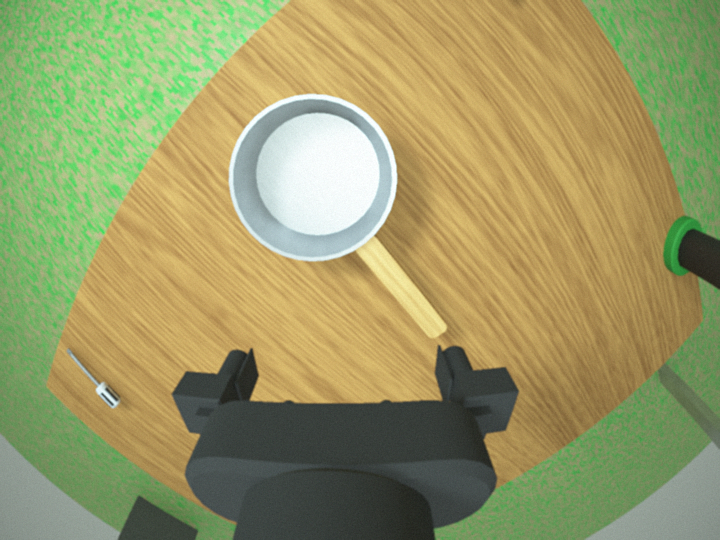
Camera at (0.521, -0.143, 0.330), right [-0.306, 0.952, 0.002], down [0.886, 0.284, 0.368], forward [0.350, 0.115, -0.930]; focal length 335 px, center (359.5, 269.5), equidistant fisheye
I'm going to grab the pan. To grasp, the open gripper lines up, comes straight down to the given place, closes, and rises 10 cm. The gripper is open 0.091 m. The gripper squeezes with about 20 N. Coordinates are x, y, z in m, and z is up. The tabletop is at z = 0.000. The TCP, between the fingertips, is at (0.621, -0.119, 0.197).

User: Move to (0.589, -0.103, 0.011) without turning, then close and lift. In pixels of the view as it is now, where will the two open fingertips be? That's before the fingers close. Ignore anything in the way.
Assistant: (330, 224) and (423, 222)

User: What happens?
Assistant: It swings in the fingers, since they grip too far from its center of mass.

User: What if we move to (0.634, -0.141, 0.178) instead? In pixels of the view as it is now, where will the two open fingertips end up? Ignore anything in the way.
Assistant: (226, 347) and (383, 347)

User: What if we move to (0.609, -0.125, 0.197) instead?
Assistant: (247, 341) and (434, 338)
